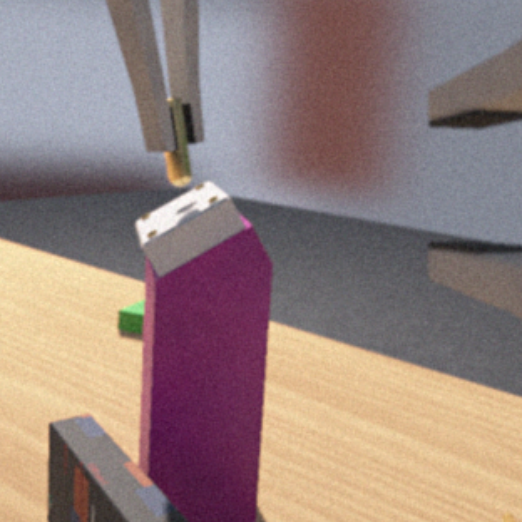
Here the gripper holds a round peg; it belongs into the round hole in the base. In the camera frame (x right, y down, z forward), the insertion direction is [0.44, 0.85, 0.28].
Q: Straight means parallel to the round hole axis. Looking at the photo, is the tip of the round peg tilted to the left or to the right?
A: To the left.

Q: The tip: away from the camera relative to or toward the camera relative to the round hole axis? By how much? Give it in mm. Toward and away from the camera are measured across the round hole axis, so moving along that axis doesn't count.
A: Can't tell exactly from this view: somewhere between 7.0 mm toward and 7.0 mm away. I'd look again from closer, or from another side.

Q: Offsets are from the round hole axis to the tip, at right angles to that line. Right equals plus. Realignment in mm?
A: -3.2 mm

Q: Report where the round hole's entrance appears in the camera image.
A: (185, 208)

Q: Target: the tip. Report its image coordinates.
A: (181, 185)

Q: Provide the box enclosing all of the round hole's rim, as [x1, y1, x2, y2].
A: [174, 202, 196, 214]

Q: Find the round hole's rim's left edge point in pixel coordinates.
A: (174, 214)

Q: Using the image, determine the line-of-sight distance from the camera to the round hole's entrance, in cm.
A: 27.0 cm

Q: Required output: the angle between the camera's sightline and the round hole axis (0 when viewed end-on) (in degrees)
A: 78

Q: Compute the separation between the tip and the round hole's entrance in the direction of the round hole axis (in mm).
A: 8.3

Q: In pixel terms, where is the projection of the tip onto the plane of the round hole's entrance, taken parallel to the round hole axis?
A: (191, 203)
